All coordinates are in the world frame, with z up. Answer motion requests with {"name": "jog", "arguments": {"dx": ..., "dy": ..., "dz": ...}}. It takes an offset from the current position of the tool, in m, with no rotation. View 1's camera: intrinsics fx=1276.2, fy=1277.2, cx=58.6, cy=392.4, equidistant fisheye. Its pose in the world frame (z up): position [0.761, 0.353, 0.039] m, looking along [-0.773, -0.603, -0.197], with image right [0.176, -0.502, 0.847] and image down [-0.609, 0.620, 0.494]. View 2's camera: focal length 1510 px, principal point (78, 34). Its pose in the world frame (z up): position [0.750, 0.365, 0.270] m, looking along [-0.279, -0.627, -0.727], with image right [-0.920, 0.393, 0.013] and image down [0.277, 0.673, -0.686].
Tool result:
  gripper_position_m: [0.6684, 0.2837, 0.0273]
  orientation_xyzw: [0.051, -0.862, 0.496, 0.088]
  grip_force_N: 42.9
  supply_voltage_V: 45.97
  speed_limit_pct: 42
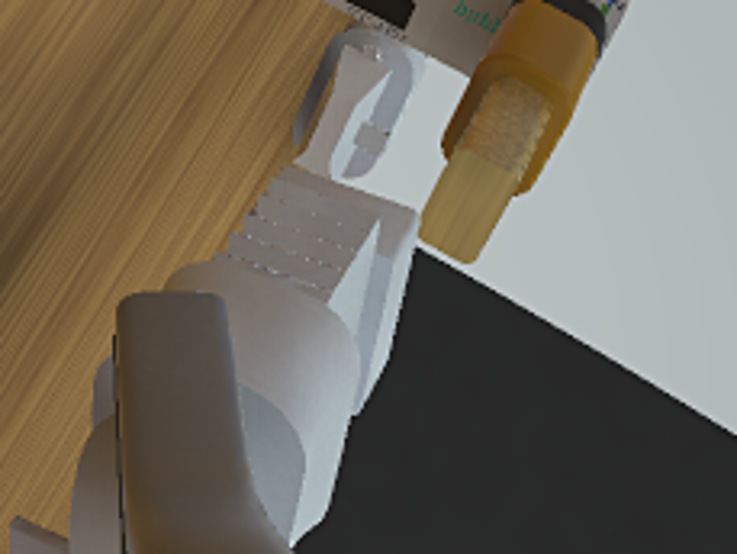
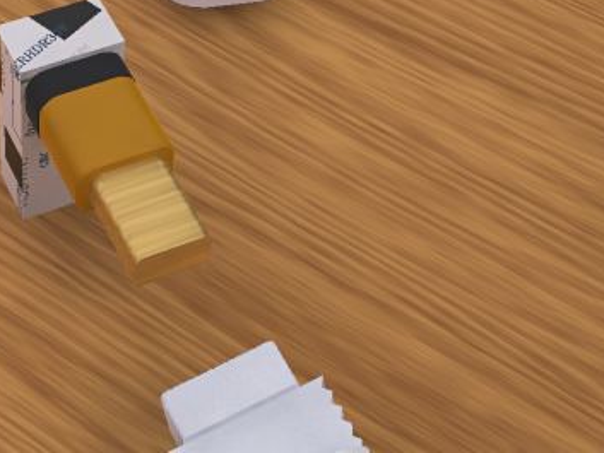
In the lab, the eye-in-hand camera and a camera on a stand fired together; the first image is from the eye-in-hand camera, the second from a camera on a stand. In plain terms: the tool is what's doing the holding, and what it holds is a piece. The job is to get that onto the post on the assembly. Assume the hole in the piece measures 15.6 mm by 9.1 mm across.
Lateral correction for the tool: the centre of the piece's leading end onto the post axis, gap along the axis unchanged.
{"name": "jog", "arguments": {"dx": -0.0005, "dy": 0.0000, "dz": 0.0092}}
